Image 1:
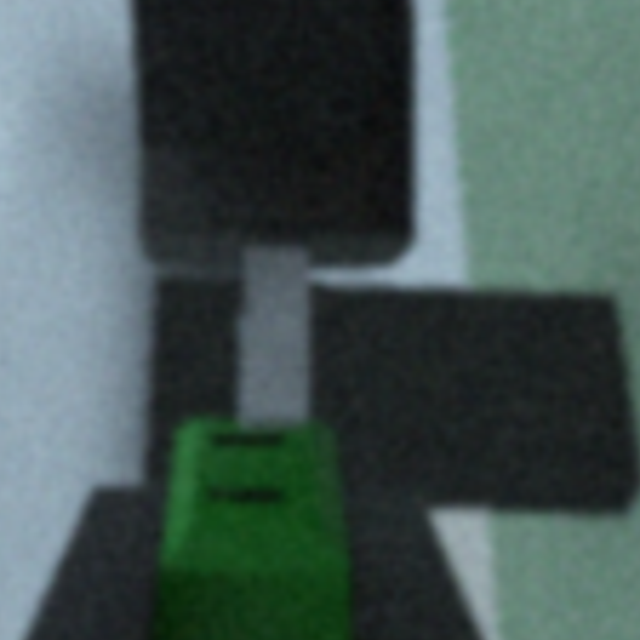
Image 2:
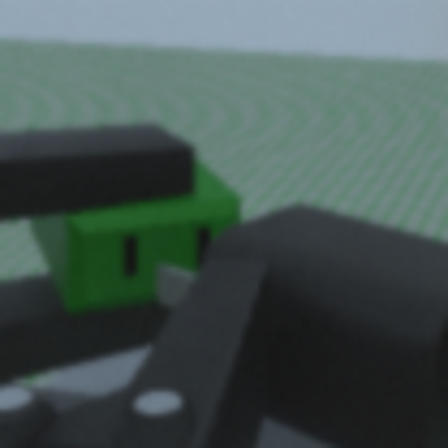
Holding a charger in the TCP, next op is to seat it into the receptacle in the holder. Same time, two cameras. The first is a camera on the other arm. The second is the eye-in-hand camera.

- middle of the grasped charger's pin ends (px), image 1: (274, 426)
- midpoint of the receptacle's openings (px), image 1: (245, 466)
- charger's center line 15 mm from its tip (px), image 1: (275, 280)
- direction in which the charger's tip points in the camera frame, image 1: [-0.01, 0.99, -0.17]
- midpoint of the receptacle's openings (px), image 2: (167, 251)
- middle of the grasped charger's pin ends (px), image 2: (188, 271)
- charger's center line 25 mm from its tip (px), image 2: (295, 308)
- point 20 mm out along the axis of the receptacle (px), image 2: (198, 291)
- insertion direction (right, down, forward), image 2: [-0.39, -0.17, 0.91]
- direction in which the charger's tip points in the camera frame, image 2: [-0.76, -0.12, 0.64]
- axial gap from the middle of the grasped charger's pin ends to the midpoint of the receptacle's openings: 3 mm
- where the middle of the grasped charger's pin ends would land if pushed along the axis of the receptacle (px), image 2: (184, 265)
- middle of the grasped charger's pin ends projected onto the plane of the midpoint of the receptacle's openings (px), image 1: (274, 454)

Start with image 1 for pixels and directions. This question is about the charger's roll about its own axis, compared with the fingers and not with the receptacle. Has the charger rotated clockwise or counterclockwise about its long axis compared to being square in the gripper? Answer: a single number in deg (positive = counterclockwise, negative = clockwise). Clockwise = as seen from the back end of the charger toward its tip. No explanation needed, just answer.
1

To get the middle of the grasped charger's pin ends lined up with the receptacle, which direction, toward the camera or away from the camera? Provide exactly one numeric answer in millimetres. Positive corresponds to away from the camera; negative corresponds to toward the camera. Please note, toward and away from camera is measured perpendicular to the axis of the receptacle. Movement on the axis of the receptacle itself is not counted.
-3

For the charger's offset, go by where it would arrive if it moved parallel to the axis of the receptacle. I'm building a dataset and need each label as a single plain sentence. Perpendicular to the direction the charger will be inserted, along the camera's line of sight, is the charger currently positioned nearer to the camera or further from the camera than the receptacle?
It is positioned further from the camera.

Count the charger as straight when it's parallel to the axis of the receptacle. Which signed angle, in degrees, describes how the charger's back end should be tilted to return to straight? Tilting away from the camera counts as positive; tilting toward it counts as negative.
-26°

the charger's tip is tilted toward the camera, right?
yes

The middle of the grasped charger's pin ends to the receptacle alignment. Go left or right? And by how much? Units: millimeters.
3 mm left

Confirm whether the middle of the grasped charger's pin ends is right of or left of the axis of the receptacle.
right

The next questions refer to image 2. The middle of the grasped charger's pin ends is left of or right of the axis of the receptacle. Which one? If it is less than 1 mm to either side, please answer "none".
right

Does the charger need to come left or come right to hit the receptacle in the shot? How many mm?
Left, 3 mm
